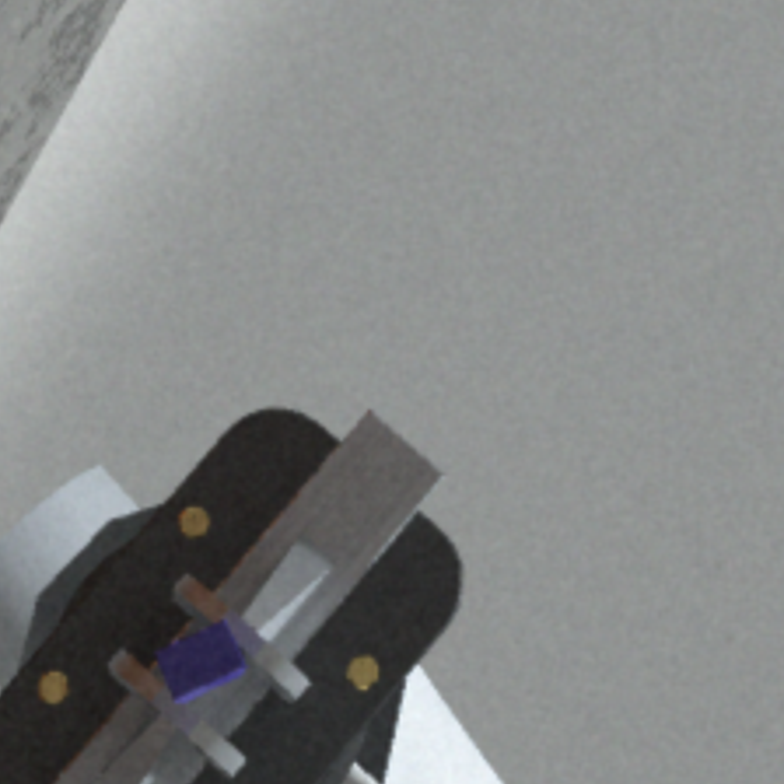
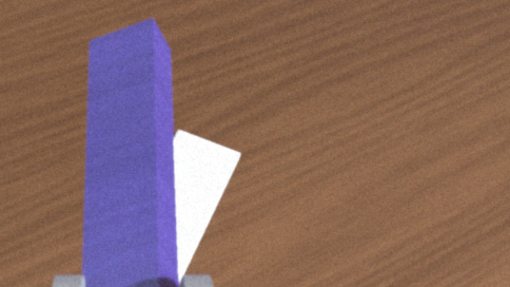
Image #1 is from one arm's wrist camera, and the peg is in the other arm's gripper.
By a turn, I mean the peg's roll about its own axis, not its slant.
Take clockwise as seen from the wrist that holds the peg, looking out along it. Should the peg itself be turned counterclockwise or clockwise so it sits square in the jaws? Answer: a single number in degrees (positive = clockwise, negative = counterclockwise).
24.6
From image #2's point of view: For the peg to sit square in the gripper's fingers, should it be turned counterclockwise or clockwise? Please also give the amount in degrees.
clockwise, 24.6°
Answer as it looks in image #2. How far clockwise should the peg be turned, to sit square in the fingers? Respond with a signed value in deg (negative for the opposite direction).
24.6
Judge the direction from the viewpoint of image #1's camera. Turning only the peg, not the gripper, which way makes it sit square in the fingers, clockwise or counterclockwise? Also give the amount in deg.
counterclockwise, 24.6°
